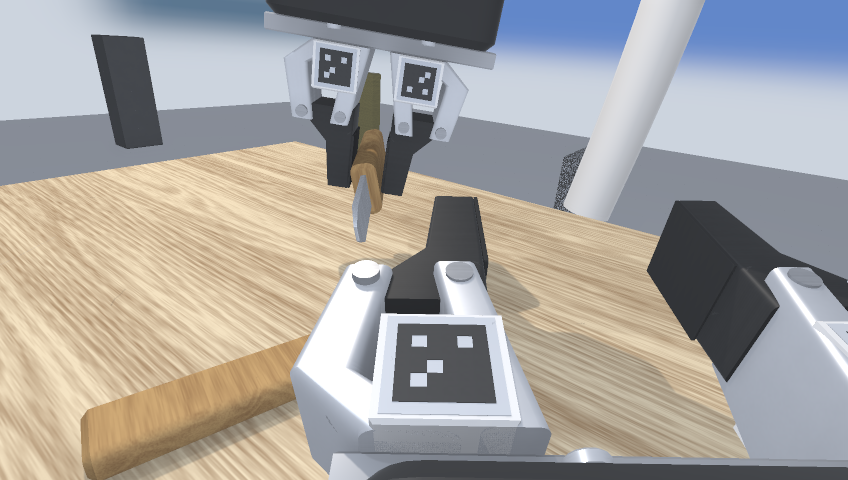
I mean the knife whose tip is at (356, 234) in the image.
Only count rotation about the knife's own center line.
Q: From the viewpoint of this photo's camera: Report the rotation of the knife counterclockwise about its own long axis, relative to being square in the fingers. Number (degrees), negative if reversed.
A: 16
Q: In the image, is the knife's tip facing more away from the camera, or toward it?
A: toward
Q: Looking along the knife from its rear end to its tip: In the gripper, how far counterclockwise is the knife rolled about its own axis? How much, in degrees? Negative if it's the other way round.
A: -16
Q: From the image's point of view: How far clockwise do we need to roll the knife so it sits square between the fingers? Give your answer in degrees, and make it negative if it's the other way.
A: 16
